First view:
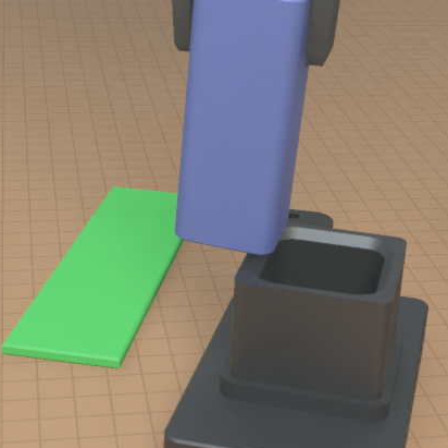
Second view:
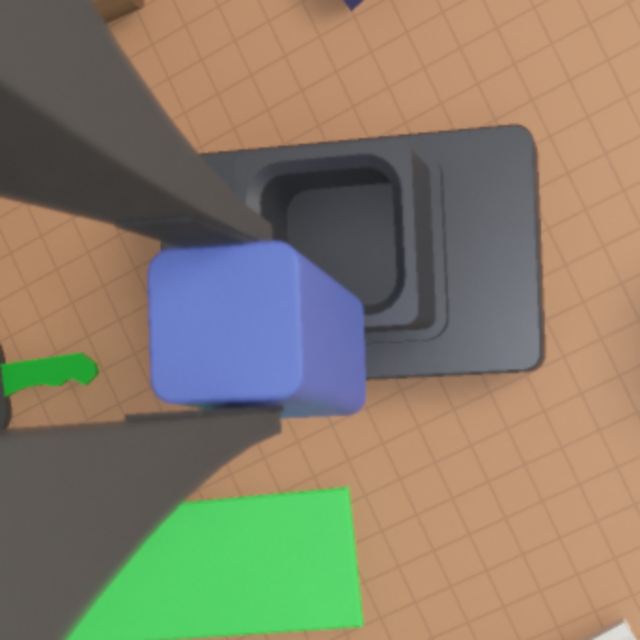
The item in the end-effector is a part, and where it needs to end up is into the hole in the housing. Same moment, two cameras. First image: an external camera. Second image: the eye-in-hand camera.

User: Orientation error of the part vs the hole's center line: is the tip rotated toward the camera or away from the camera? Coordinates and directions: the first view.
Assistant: away
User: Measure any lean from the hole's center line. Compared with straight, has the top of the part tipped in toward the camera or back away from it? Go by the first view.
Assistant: It has tipped 2 degrees in toward the camera.
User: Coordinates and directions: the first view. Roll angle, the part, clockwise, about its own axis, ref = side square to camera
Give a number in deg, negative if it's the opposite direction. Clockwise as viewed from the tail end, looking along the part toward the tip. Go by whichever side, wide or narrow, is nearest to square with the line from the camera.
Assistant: 11
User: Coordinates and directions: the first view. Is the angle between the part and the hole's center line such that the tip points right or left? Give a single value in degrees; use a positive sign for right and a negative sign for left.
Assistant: -3
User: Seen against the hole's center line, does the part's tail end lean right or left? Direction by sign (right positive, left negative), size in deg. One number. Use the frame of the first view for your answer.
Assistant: 3
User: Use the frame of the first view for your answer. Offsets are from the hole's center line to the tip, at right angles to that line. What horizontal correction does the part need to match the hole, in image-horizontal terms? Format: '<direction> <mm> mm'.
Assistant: right 20 mm
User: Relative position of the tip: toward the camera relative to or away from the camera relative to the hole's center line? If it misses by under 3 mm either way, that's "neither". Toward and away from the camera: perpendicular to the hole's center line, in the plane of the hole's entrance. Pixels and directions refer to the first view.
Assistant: away
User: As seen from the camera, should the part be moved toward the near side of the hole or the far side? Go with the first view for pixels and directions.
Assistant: near
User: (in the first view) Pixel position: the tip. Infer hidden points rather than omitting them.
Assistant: [232, 226]
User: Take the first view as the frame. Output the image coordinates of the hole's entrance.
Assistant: [323, 259]
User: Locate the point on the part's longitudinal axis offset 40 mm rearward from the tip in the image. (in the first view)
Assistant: [251, 49]
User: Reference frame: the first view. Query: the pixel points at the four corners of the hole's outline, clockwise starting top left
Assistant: [278, 228], [388, 243], [374, 293], [255, 275]
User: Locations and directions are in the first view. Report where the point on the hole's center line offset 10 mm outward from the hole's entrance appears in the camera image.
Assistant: [327, 215]
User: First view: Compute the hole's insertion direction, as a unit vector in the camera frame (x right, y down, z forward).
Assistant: [-0.04, 0.89, 0.46]
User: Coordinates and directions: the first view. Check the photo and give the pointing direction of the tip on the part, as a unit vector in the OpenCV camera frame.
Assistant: [-0.10, 0.86, 0.50]
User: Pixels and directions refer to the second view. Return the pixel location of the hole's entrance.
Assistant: [324, 237]
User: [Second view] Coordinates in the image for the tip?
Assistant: [304, 356]
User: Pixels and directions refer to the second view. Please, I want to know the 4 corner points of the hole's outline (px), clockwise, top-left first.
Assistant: [255, 174], [389, 162], [395, 302], [262, 310]
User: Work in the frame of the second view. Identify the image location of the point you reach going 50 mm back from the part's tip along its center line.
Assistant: [231, 326]
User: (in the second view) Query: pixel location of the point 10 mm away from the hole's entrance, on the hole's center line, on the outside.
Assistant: [312, 231]
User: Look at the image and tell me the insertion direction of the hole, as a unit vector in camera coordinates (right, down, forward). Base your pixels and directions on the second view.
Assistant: [0.23, -0.05, 0.97]
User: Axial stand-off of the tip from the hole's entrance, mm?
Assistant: 3 mm
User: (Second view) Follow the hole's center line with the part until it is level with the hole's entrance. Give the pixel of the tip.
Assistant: [308, 357]
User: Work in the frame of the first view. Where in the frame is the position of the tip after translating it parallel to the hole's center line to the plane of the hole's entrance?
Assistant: [231, 237]
